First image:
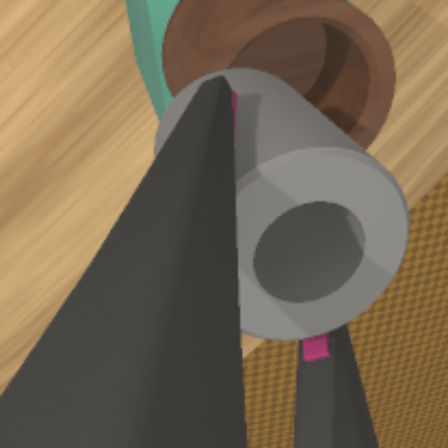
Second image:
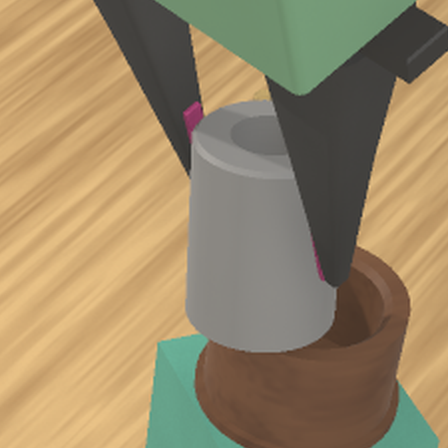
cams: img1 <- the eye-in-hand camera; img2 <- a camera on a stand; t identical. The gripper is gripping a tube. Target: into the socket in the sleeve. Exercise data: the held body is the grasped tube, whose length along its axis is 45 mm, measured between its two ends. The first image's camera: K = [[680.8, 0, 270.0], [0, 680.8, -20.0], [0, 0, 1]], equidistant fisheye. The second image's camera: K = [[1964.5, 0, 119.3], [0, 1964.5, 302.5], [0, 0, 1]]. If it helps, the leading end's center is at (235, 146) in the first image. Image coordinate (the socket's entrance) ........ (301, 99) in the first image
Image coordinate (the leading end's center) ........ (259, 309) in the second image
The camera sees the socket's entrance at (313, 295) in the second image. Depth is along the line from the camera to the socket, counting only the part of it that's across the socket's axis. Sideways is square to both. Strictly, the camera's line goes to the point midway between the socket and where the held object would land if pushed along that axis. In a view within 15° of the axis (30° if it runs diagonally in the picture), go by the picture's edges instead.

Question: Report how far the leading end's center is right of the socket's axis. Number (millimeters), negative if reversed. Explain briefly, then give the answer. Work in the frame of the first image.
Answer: Leading end at (235, 146), socket at (301, 99)
Gap along the axis ≈ 3.9 mm
Pushed straight in, it lands at (230, 138)
Its miss has a component of 80.6 px left
Scale that way ≈ 4.68 px/mm
Offset = 80.6 / 4.68 = 17.2 mm
Answer: -17.2

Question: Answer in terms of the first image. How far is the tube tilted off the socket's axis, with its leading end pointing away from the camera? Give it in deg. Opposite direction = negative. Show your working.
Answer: If it were straight, the tube would be seen about 33° from end-on
It's seen about 26° from end-on
Its rear end leans 33 - 26 = 7° toward the camera, so its leading end points away from the camera
Answer: 7
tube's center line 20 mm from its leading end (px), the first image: (262, 185)
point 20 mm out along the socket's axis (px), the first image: (339, 141)
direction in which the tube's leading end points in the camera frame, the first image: [-0.29, -0.13, 0.95]
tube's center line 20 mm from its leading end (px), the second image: (264, 235)
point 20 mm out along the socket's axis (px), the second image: (325, 228)
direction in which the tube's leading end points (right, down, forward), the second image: [-0.01, 0.83, 0.56]
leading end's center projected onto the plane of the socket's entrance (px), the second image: (257, 322)

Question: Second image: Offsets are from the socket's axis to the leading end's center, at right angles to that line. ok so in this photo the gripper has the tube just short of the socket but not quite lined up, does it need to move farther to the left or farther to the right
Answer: farther to the right

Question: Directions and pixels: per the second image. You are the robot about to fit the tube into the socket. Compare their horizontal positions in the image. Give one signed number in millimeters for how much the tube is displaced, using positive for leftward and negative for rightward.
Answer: +11.6 mm
